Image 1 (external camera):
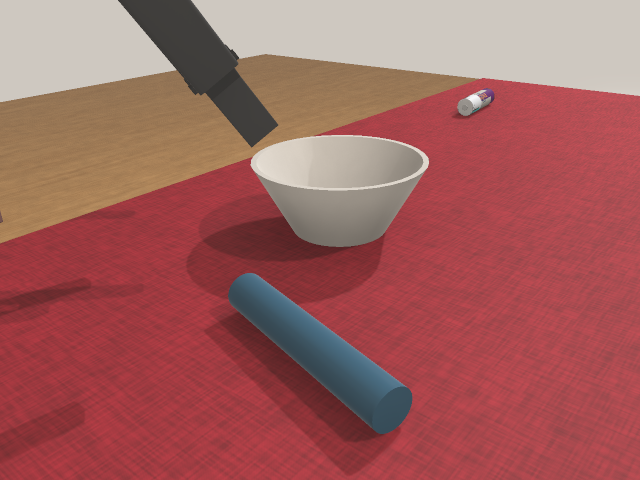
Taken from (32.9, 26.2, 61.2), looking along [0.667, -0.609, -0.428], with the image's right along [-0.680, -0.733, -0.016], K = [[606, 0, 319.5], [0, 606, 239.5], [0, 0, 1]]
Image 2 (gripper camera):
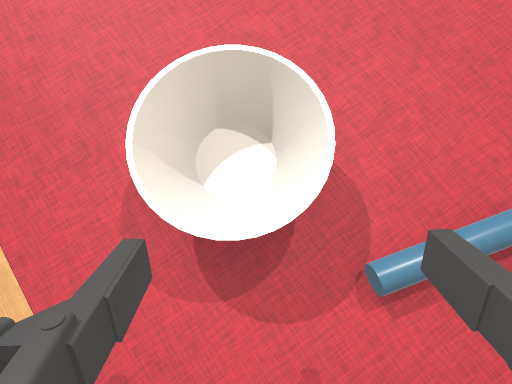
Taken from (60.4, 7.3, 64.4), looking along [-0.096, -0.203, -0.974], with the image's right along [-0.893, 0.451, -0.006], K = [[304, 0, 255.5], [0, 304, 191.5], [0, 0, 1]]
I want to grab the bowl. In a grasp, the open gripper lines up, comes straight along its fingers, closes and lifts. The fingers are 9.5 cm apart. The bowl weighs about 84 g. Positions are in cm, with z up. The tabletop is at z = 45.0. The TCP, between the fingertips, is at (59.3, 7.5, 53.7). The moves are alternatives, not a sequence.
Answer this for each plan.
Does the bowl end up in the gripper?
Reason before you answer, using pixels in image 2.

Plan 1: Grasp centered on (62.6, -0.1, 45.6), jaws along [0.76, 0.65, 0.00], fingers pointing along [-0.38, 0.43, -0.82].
Open fingertips: (142, 241) and (206, 111)
Their height above the table: 0.6 cm
Way in: a finger hits the bowl at (212, 109).
Answer: No

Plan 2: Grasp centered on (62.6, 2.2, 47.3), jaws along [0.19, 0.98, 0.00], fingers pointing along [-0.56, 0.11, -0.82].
Open fingertips: (166, 125) and (203, 281)
Their height above the table: 2.3 cm
Way in: a finger hits the bowl at (134, 111).
Answer: No
